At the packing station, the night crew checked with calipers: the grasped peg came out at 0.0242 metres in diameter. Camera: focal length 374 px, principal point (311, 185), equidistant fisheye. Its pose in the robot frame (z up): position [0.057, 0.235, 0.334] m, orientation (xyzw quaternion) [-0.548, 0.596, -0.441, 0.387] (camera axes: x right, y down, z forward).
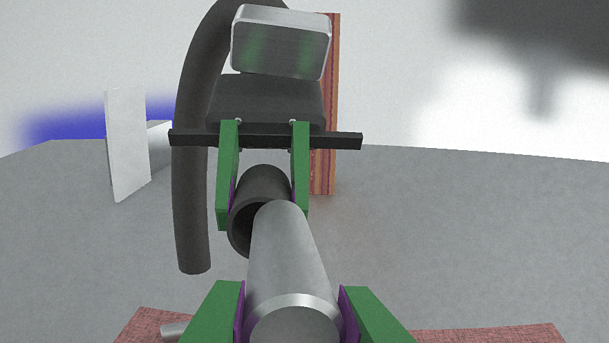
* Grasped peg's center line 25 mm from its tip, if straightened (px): (281, 246)
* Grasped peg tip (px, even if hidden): (279, 224)
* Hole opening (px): (260, 230)
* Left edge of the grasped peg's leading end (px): (257, 224)

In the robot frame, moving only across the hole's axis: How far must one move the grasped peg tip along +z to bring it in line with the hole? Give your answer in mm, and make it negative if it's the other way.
-3
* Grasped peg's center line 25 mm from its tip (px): (282, 243)

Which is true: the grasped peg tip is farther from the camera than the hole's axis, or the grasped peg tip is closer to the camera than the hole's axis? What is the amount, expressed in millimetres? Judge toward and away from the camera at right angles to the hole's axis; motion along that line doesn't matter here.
3 mm closer
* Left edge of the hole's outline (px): (231, 229)
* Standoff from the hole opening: 2 mm
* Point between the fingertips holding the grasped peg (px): (290, 312)

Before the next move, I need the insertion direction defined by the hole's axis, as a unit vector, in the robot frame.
[1.00, 0.00, -0.08]
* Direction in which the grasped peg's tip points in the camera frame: [-0.11, -0.19, 0.98]

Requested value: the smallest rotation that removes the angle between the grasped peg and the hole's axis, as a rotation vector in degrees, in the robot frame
[0, -3, -1]

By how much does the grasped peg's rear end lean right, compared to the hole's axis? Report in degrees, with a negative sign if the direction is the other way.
0.7

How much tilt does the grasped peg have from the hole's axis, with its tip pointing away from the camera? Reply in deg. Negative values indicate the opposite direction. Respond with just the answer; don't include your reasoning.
3.0

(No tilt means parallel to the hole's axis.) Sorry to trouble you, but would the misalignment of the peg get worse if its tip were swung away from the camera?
Yes
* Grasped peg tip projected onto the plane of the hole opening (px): (279, 223)

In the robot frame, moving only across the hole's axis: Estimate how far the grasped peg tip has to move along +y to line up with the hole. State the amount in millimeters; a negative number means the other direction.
9
